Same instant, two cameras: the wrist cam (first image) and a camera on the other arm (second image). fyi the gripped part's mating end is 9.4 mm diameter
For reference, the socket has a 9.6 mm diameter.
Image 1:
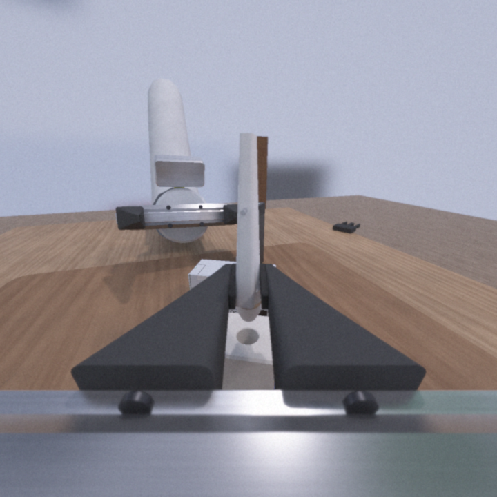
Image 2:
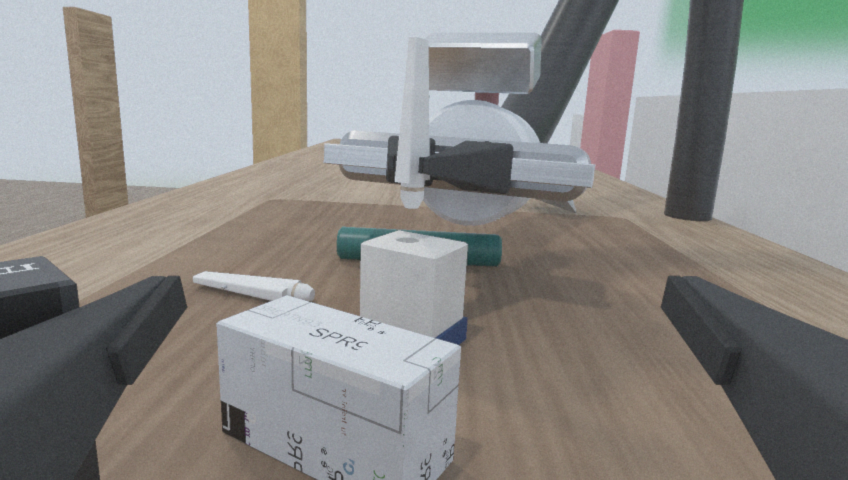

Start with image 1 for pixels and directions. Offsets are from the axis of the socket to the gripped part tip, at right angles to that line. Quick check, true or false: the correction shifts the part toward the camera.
False
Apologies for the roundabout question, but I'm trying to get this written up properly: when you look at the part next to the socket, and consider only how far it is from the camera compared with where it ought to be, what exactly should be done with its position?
Move it farther from the camera
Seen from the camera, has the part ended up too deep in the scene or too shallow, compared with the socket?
Too shallow
